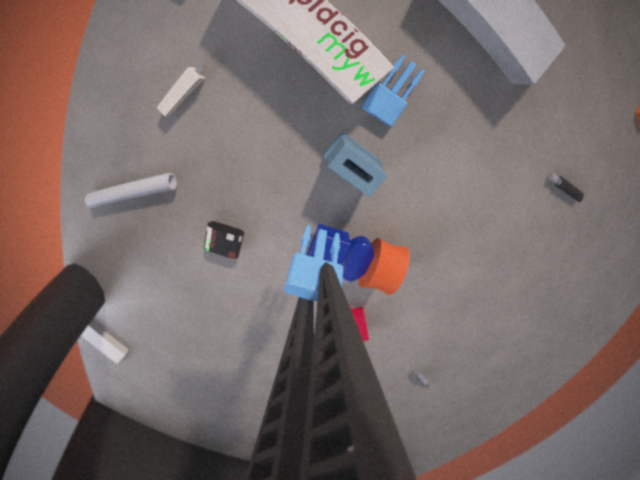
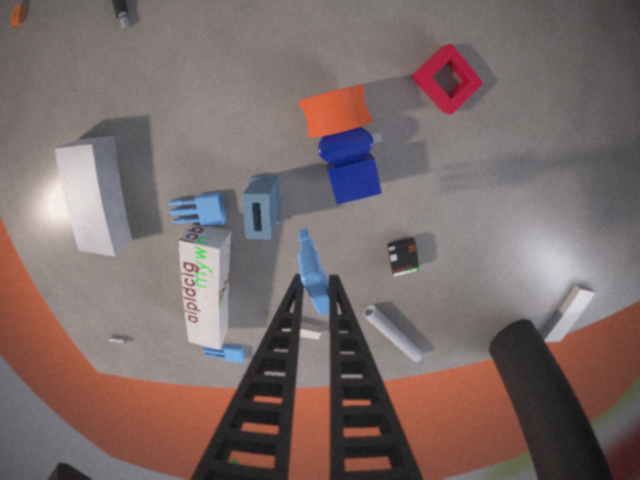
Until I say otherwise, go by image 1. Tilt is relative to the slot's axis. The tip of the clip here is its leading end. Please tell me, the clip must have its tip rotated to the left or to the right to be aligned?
To the left.
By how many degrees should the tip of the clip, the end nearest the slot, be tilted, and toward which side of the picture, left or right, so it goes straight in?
6.2° to the left
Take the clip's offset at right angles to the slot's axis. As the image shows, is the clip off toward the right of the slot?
No
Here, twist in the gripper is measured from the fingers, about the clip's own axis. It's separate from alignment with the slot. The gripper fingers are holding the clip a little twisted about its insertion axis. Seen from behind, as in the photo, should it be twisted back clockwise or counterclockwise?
Clockwise
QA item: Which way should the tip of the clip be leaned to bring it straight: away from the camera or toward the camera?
The tip should be leaned 5.8° away from the camera.
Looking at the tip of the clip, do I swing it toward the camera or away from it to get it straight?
Away
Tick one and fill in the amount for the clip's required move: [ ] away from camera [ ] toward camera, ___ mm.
Toward camera, 21.2 mm
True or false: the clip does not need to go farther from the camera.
True
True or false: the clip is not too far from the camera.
False
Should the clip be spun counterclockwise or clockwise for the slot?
Clockwise
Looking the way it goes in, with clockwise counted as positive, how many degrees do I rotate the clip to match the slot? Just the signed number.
+20.9
